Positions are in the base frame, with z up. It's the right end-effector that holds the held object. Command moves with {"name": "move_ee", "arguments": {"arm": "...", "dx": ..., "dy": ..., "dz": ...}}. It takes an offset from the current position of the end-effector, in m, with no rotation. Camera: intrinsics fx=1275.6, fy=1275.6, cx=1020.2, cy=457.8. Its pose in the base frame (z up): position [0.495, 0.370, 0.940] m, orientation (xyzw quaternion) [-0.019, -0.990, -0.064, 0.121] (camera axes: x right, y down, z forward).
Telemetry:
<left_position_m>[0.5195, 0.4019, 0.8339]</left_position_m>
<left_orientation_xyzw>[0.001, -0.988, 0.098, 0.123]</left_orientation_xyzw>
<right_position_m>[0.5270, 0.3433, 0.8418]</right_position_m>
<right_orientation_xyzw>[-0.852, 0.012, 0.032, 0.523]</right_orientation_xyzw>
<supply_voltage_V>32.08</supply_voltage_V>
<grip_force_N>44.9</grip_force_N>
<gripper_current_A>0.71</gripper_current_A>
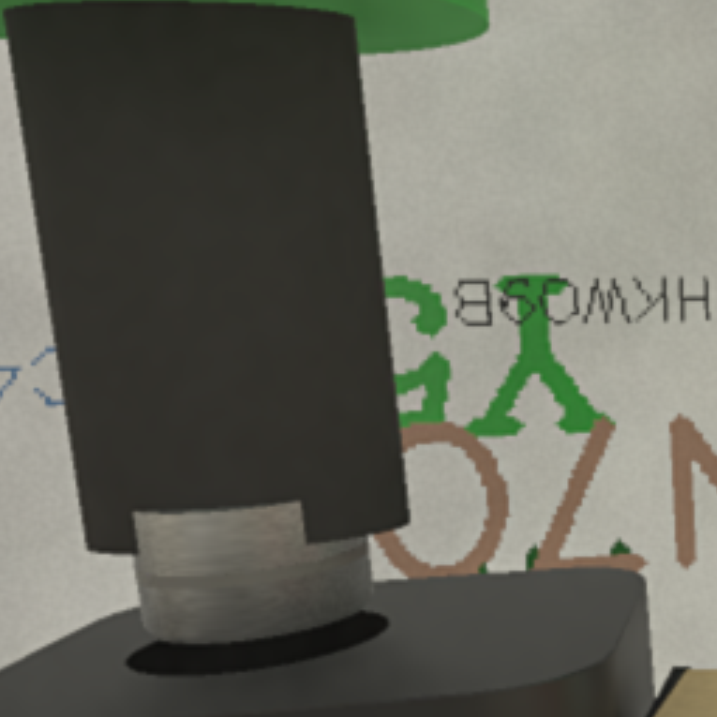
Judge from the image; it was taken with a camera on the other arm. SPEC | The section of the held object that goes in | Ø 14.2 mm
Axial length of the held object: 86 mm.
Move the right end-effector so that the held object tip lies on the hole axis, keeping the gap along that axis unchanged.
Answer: {"name": "move_ee", "arguments": {"arm": "right", "dx": 0.0000, "dy": 0.0000, "dz": 0.0007}}

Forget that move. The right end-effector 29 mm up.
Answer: {"name": "move_ee", "arguments": {"arm": "right", "dx": 0.0000, "dy": 0.0000, "dz": 0.0290}}
